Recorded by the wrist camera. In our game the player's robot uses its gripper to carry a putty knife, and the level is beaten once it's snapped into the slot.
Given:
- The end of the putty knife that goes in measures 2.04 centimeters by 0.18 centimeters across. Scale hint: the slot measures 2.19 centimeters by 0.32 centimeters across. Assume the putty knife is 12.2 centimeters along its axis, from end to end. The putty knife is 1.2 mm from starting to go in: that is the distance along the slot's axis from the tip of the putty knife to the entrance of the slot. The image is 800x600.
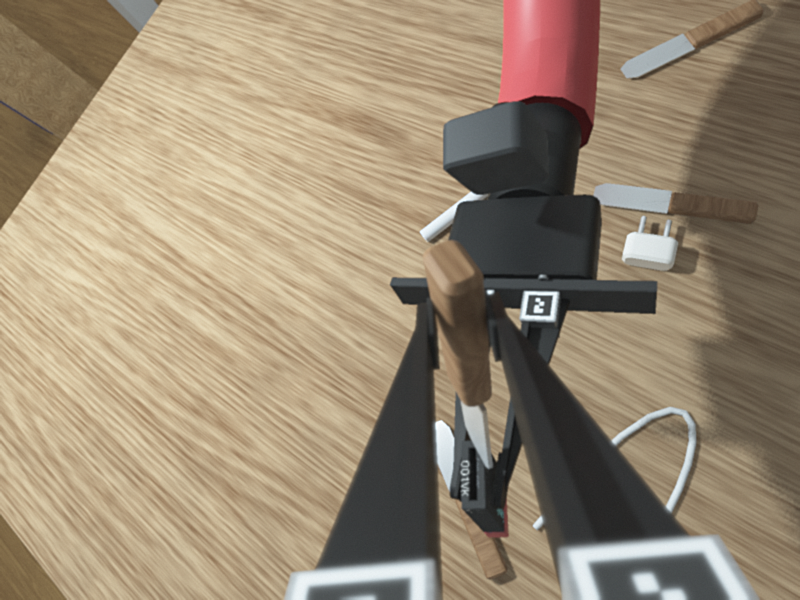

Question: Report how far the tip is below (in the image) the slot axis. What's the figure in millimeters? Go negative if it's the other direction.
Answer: -7.7
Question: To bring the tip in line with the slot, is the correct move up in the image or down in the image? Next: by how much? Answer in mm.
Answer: down, 7.7 mm
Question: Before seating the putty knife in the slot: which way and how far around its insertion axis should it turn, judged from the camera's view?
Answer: clockwise 27°
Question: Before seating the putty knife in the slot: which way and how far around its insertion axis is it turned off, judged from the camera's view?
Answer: counterclockwise 27°
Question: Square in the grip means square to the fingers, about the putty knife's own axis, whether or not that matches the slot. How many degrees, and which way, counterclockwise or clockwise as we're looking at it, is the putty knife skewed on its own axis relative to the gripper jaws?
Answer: 20 degrees counterclockwise
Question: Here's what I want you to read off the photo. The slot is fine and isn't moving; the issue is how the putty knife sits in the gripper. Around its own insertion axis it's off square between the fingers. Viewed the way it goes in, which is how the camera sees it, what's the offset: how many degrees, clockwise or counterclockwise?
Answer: 20 degrees counterclockwise
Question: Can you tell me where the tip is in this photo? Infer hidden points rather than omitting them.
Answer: (479, 453)
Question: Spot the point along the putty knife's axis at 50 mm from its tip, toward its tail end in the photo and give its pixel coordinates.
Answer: (471, 399)
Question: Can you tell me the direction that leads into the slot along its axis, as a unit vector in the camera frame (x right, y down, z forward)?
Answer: [0.35, 0.58, 0.74]
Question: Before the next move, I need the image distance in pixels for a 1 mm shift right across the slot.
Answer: 2.4
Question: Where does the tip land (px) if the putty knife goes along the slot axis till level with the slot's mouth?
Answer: (480, 454)
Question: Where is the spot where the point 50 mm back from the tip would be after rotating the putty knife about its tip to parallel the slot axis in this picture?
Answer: (446, 401)
